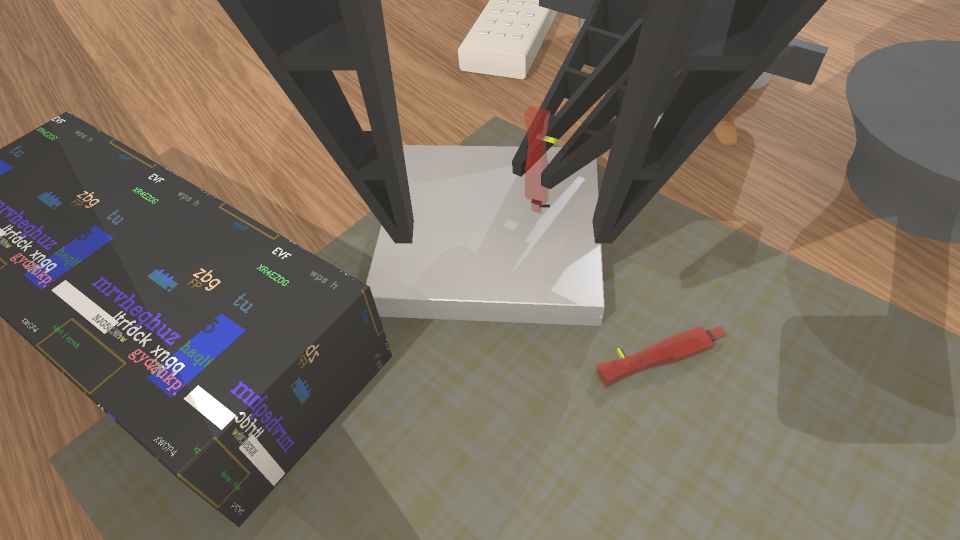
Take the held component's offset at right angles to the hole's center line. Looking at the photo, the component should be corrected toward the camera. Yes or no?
No
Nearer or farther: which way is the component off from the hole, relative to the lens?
Nearer
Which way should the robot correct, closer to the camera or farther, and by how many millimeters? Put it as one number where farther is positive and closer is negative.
+5.5 mm
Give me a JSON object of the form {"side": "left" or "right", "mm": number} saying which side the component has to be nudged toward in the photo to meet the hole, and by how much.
{"side": "right", "mm": 3.0}
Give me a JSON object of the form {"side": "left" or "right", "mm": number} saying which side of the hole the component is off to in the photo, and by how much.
{"side": "left", "mm": 3.0}
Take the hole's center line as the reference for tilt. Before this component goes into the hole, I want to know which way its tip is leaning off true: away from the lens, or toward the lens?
Away from the lens
